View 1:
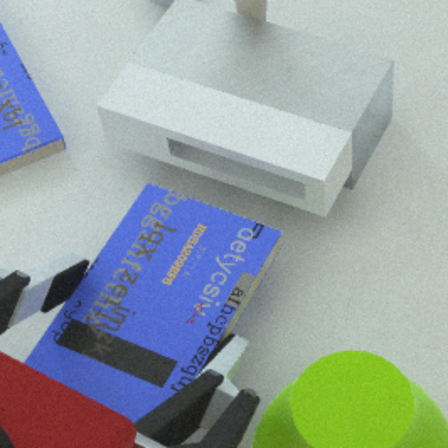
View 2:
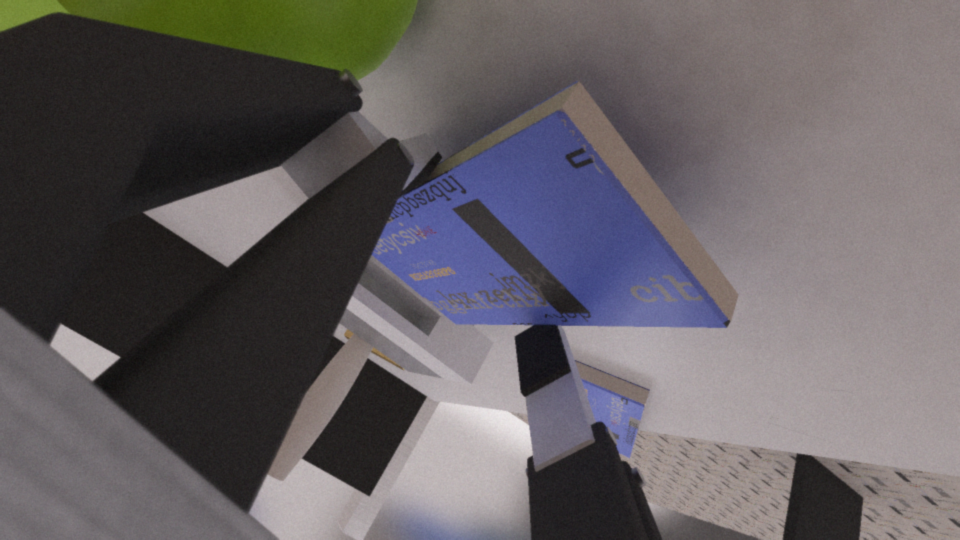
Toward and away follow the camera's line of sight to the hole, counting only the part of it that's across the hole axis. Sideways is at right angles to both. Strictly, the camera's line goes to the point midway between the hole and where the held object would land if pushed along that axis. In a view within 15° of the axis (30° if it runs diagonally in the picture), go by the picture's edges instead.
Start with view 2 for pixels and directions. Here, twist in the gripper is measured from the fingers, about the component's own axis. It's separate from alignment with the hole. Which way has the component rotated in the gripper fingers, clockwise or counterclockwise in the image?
Counterclockwise
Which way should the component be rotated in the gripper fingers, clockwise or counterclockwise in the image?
Clockwise
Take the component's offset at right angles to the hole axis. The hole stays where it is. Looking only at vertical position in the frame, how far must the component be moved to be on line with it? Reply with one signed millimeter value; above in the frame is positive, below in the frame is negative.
-3.8 mm
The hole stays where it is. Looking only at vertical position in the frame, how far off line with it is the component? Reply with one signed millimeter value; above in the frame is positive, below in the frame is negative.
+3.8 mm
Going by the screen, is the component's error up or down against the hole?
The error is up on the screen.
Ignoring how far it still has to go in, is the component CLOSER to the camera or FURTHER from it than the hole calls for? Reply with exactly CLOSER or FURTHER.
FURTHER
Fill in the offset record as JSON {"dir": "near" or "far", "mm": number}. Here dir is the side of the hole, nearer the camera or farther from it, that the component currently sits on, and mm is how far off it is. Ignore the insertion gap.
{"dir": "far", "mm": 3.8}
